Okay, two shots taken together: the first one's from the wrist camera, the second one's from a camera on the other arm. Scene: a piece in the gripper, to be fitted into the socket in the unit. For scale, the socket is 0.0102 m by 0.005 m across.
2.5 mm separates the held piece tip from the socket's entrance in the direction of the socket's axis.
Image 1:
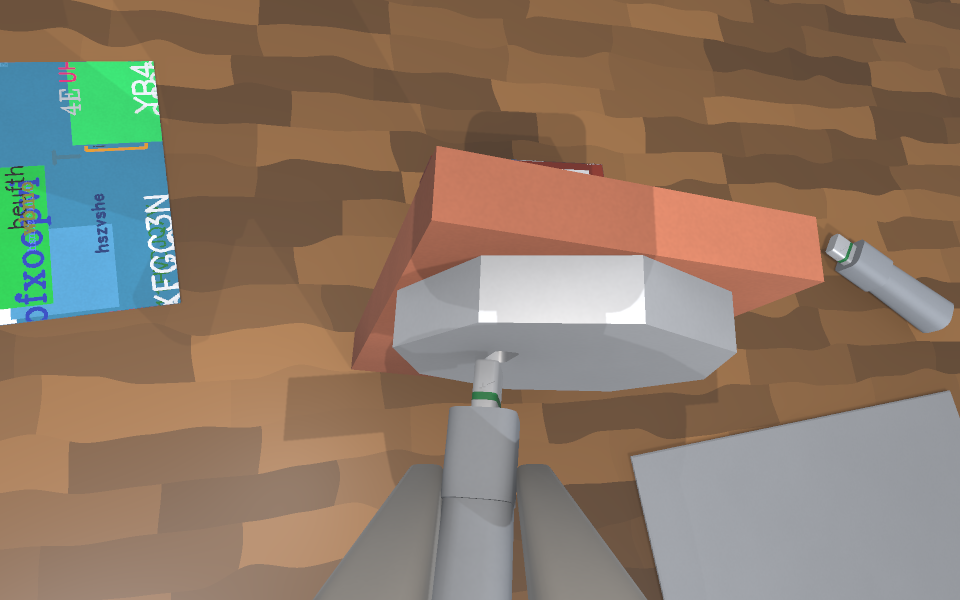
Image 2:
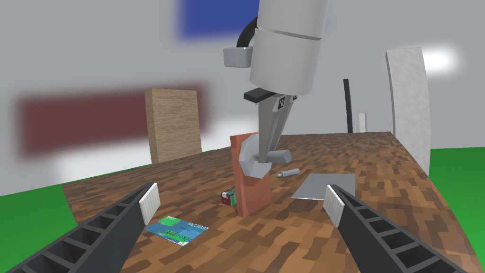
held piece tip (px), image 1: (489, 367)
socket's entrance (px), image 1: (500, 357)
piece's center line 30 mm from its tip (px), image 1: (476, 530)
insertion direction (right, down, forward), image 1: [0.04, -0.95, 0.30]
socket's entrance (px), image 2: (254, 157)
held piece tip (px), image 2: (254, 157)
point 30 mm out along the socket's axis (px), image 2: (271, 158)
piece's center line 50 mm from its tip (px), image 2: (282, 156)
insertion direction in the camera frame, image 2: [-0.72, 0.01, 0.70]
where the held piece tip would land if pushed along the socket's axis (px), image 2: (253, 157)
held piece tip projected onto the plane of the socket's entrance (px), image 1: (489, 354)
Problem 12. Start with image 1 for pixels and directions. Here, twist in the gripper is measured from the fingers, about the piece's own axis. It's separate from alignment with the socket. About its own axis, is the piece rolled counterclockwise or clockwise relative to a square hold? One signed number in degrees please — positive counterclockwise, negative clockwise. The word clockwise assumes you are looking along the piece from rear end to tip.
7
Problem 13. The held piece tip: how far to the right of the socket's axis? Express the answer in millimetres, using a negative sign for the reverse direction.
-2.1
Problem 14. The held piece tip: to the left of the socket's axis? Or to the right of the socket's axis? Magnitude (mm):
left, 2.1 mm
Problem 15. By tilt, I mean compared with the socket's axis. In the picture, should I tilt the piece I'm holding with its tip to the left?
Yes
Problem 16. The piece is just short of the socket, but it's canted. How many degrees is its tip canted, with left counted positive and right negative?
-2°
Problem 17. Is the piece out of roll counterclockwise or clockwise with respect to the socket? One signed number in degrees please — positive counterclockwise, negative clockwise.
24
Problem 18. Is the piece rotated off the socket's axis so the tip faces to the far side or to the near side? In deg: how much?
far side, 6 deg
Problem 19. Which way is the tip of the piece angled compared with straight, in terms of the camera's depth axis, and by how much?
Away from the camera, 6°
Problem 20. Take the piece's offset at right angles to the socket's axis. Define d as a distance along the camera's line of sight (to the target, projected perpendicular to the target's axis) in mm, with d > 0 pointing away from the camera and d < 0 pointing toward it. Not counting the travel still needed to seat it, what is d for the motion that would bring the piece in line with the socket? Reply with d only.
1.7
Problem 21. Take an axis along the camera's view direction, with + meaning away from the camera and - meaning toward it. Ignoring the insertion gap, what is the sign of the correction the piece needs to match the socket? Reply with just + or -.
+
